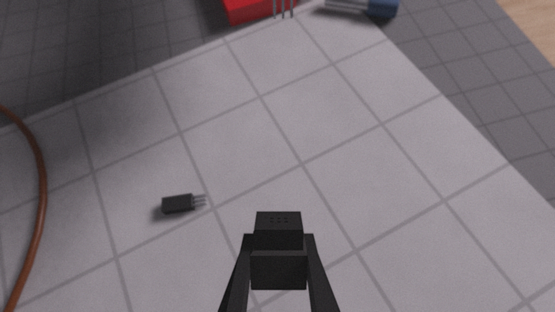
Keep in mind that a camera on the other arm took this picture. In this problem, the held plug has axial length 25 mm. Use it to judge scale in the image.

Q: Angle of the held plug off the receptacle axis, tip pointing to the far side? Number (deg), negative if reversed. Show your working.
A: If it were straight, the held plug would be seen about 98° from end-on
It's seen about 99° from end-on
Its tail end leans 99 - 98 = 1° to the far side, so its tip points to the near side
=> -1
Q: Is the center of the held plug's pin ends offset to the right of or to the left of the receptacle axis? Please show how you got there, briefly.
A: Tip at (283, 17), receptacle at (278, 219)
Gap along the axis ≈ 67.6 mm
Pushed straight in, it lands at (282, 221)
Its miss has a component of 3.6 px right
Scale that way ≈ 2.78 px/mm
Offset = 3.6 / 2.78 = 1.3 mm
=> right
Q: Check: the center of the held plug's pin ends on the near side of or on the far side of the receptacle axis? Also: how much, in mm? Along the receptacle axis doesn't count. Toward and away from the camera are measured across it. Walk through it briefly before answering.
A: Tip at (283, 17), receptacle at (278, 219)
Gap along the axis ≈ 67.6 mm
Pushed straight in, it lands at (282, 221)
Its miss has a component of 1.5 px to the near side
Scale that way ≈ 1.3 px/mm
Offset = 1.5 / 1.3 = 1.2 mm
=> near side, 1.2 mm
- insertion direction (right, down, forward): [0.00, 0.96, 0.27]
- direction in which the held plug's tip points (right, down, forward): [0.02, 0.97, 0.25]
